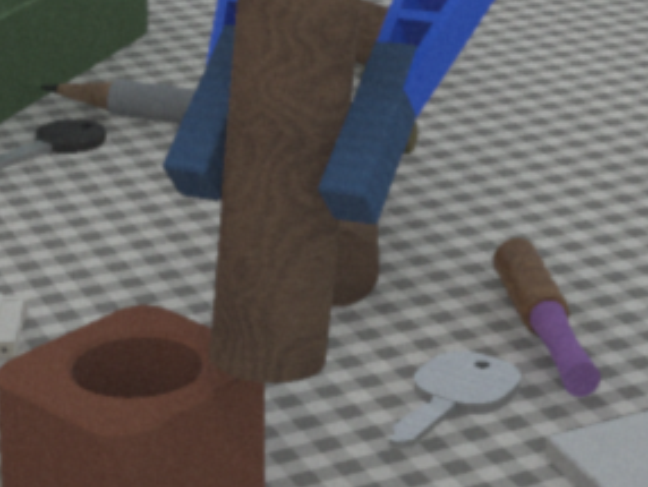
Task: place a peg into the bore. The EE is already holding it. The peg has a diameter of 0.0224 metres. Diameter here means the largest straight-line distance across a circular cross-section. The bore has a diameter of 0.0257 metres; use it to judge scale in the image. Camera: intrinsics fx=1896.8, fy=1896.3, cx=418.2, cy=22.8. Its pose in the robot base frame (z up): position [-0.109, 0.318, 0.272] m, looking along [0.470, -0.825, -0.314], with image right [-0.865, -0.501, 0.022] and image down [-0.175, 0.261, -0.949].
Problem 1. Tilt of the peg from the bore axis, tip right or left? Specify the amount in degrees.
left, 4.9 degrees

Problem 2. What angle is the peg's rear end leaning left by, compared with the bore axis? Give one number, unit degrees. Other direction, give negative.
-4.9

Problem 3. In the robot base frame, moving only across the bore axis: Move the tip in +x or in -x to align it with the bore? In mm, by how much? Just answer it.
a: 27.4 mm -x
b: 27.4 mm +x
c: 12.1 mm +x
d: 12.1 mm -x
b

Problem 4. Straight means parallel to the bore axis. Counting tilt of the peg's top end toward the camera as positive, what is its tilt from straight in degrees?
-2.8°

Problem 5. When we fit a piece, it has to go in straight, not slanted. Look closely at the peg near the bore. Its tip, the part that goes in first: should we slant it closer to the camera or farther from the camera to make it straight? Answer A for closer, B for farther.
B

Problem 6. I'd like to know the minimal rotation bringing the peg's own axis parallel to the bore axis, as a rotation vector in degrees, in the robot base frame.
[-5, 2, 0]

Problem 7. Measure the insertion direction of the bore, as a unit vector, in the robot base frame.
[0.00, 0.00, -1.00]

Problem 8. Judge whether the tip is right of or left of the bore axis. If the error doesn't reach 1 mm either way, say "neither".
right

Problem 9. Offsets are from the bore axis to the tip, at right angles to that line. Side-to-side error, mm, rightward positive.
25.1 mm

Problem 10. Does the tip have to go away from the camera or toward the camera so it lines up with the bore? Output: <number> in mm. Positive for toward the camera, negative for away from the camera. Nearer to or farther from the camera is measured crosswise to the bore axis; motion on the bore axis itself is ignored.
-12.2

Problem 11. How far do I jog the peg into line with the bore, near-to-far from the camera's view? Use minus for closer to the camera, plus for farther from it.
+12.2 mm

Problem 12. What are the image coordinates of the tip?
(267, 357)

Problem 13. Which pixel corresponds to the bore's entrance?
(137, 362)

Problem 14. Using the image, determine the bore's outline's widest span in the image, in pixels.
131 px

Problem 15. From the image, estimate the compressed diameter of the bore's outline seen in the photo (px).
62 px

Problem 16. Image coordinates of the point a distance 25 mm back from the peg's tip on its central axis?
(278, 235)

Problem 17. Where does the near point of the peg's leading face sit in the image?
(270, 383)

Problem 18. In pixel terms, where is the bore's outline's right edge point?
(202, 360)

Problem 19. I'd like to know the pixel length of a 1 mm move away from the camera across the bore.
2.5

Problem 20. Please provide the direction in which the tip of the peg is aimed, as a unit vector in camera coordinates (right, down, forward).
[-0.10, 0.96, 0.26]

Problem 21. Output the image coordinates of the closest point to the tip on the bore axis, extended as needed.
(136, 331)

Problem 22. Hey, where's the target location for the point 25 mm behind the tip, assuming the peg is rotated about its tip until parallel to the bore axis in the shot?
(267, 237)

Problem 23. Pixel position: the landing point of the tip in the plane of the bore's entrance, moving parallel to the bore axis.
(267, 388)
